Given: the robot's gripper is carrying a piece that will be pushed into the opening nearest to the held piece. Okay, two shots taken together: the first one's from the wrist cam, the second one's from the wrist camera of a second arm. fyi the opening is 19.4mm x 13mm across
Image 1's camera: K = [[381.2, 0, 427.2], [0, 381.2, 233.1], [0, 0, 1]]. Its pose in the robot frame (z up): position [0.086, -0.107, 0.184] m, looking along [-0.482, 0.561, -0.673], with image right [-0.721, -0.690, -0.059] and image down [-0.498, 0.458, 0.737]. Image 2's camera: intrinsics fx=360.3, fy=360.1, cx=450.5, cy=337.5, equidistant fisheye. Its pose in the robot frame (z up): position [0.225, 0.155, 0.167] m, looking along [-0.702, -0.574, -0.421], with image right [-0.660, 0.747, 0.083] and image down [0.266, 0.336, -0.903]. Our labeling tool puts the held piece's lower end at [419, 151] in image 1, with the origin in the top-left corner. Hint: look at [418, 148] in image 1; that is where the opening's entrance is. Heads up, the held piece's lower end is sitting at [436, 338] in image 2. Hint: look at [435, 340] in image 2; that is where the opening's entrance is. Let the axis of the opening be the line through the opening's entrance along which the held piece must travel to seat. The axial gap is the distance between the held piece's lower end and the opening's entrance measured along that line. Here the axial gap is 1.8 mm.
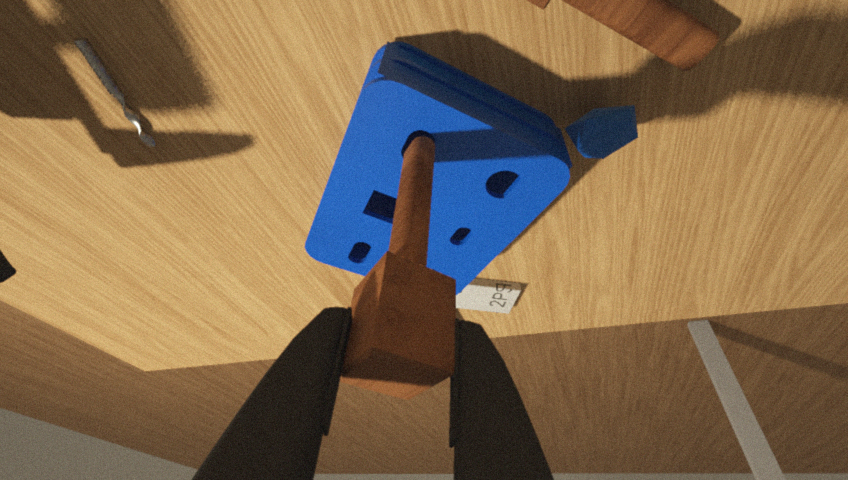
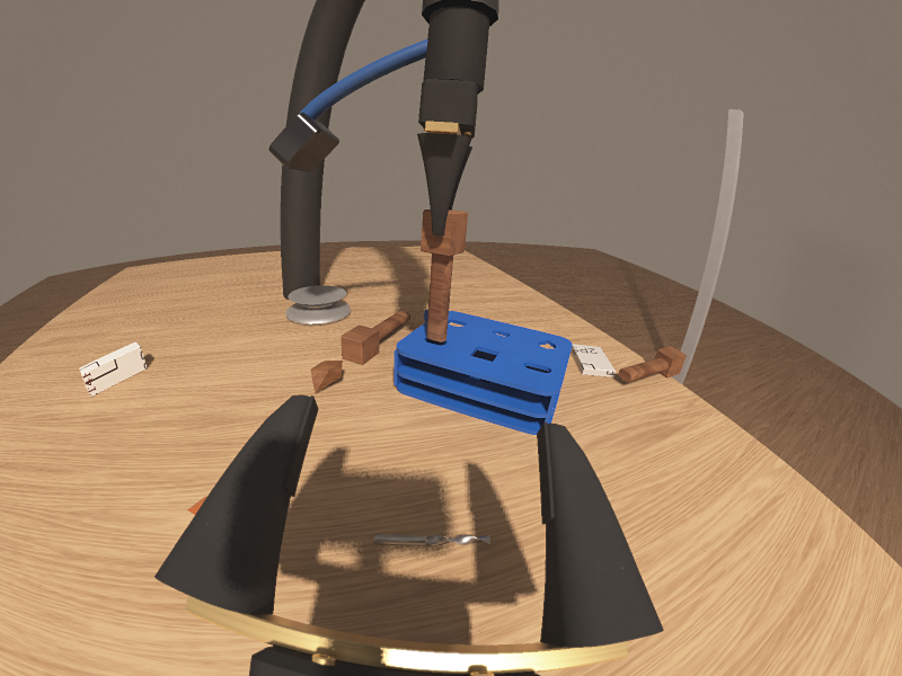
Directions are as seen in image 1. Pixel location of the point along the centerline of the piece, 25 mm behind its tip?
[415, 187]
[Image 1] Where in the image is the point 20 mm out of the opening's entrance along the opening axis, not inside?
[414, 175]
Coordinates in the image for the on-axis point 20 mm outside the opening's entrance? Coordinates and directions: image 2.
[437, 318]
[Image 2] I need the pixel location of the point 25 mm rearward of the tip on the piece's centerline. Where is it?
[438, 310]
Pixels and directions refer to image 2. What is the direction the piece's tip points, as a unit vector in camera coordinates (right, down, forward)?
[-0.08, 0.90, 0.42]
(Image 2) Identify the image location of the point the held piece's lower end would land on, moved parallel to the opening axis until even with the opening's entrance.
[436, 340]
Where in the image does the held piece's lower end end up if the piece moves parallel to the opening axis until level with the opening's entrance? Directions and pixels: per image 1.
[419, 148]
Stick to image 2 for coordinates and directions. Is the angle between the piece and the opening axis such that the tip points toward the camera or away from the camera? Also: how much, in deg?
0°
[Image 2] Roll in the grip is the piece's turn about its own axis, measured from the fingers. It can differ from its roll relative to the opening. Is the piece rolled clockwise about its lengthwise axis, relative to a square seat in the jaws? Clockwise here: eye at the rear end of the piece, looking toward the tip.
yes
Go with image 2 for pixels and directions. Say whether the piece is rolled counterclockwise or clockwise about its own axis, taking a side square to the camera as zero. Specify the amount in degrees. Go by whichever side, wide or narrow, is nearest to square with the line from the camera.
clockwise, 30°
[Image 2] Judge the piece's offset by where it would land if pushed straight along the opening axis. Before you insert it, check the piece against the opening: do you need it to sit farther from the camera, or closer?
Closer
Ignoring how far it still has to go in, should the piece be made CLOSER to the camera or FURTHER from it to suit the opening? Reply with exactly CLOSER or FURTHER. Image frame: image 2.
CLOSER
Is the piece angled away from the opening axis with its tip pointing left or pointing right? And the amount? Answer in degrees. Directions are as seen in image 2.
0°
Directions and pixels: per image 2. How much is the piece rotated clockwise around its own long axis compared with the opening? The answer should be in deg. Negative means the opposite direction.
6
